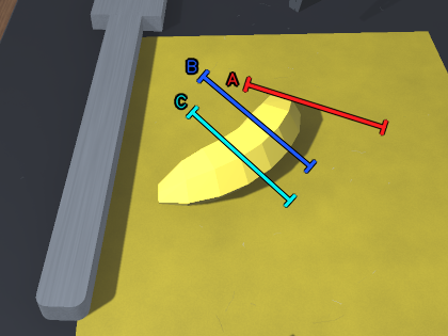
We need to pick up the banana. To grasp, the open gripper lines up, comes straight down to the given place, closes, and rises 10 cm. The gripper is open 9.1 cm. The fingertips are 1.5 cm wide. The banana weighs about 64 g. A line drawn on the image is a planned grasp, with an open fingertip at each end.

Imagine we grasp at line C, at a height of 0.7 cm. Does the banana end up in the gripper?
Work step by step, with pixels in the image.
Open fingertips: (192, 112) and (290, 200)
Way in: clear.
The fingers overlap it by 2.3 cm from their tips.
Width at the pads: 3.5 cm
Once gripped, the pads press on it about 5° from head-on.
Weight: about 64 g
Center of mass: (243, 149), 0.4 cm horizontally from the middle of where it's gripped
The pads can hold that.
Answer: Yes.
